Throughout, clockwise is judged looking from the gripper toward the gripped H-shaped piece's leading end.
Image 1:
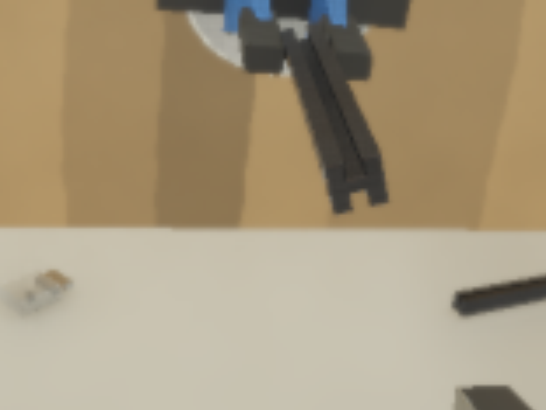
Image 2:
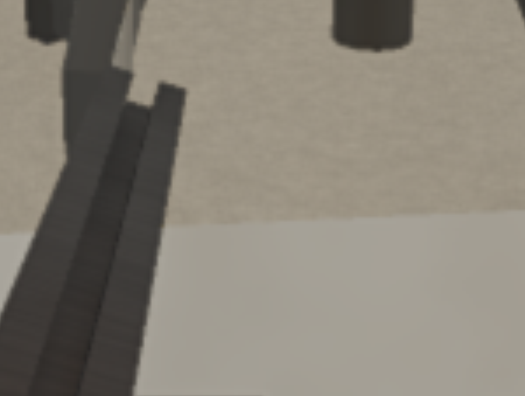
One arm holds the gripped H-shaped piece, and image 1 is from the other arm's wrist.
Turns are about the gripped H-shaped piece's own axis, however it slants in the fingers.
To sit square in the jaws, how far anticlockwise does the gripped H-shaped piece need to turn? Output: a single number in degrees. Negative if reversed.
+19
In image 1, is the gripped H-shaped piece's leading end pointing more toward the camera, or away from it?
Toward
